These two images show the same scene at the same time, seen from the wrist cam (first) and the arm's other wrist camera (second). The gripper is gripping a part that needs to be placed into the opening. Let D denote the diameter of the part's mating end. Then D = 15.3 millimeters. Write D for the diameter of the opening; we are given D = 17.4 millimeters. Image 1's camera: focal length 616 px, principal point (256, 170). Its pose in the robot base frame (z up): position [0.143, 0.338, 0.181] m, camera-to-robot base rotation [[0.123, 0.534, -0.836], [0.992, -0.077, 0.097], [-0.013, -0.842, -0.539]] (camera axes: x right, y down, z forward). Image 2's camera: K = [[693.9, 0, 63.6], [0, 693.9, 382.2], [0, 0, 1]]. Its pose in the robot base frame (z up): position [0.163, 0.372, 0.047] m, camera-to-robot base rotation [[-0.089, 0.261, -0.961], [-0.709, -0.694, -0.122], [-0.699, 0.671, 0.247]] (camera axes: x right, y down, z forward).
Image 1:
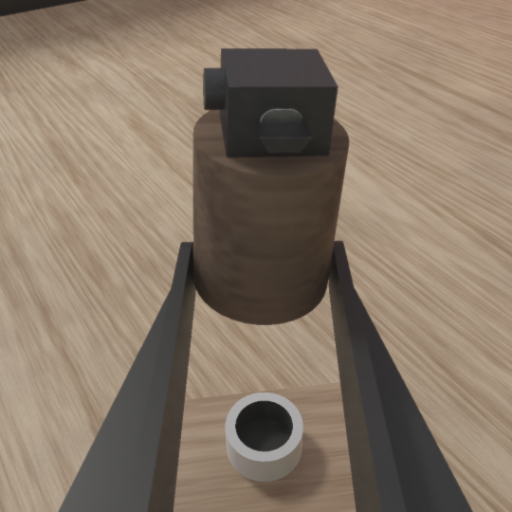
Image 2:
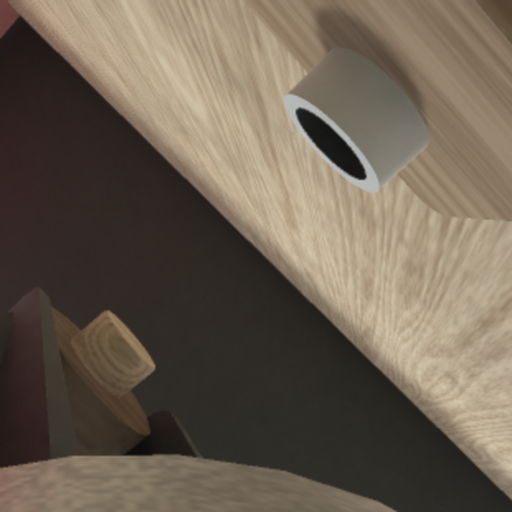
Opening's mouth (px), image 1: (264, 425)
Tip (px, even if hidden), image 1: (258, 301)
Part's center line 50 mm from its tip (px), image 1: (271, 133)
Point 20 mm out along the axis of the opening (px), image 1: (263, 381)
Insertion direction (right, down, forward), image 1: [0.01, 0.84, 0.54]
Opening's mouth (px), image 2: (330, 144)
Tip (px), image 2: (131, 339)
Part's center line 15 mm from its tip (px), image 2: (74, 386)
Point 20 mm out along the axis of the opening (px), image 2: (244, 226)
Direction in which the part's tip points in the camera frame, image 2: [0.74, -0.62, -0.23]
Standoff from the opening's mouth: 49.7 mm
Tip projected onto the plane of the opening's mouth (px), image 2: (331, 149)
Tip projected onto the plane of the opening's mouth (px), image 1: (260, 420)
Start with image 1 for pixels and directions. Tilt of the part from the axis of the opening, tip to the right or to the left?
Left
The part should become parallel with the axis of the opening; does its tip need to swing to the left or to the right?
Right
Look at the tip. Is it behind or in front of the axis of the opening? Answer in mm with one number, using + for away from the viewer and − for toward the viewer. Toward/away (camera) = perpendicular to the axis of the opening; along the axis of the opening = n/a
1.5
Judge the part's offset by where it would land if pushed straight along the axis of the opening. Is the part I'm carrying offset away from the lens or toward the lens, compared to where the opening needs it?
It's offset away from the lens.
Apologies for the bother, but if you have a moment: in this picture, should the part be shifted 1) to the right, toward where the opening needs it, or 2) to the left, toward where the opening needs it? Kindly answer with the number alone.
1
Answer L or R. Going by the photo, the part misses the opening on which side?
L
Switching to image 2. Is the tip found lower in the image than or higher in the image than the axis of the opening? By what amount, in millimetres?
Lower, 0.7 mm
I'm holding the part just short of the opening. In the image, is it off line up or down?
down
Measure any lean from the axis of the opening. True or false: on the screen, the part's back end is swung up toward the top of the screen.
True
